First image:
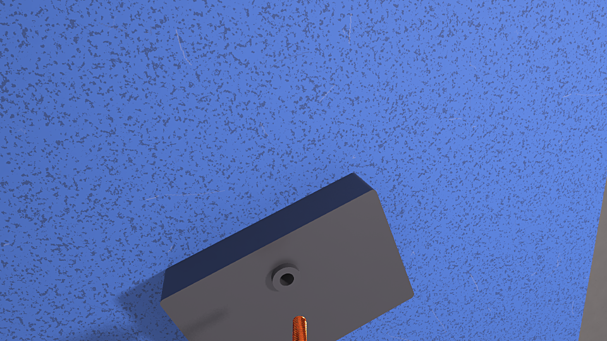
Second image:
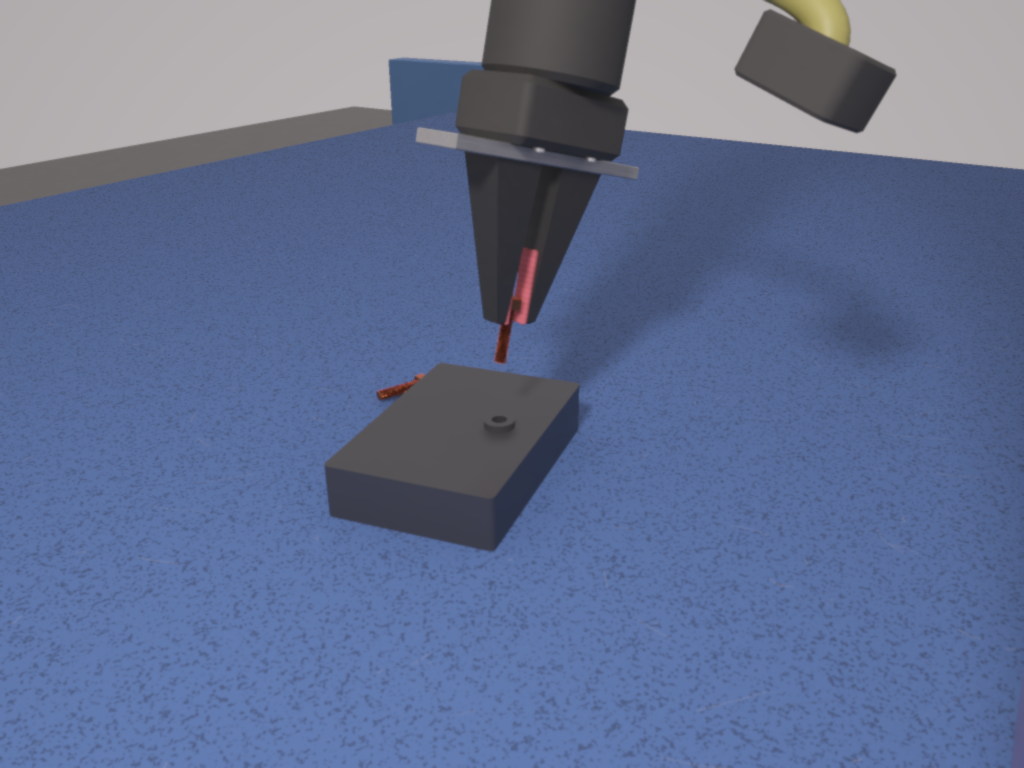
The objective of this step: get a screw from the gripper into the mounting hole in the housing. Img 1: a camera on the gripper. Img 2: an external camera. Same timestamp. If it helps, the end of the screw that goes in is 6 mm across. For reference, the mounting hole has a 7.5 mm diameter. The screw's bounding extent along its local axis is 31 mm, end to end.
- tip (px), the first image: x=299, y=320
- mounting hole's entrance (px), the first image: x=286, y=279
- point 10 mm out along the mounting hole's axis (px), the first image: x=291, y=292
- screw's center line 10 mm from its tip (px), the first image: x=299, y=339
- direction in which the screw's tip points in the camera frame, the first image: [0.00, -0.33, 0.94]
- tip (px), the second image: x=499, y=362
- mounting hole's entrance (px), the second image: x=499, y=419
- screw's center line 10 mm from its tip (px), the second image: x=503, y=341
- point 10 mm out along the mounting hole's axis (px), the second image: x=498, y=400
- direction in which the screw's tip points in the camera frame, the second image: [-0.16, 0.96, 0.24]
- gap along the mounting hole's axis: 28.9 mm
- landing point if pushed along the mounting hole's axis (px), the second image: x=500, y=418
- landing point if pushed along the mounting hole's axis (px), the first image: x=285, y=279
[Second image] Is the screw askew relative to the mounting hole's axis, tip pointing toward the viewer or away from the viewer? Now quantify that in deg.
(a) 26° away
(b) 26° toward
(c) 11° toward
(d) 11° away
c
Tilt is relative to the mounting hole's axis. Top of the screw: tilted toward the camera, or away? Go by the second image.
Away
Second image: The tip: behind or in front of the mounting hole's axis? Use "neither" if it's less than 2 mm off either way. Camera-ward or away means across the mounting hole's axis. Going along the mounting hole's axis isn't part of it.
neither
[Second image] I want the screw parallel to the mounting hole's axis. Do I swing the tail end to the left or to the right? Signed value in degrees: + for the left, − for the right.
10
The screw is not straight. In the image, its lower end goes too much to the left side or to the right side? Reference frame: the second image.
left
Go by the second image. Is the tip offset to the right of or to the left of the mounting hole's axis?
right
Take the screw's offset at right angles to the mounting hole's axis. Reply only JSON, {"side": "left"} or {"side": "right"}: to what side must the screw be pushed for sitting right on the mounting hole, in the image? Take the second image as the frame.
{"side": "left"}
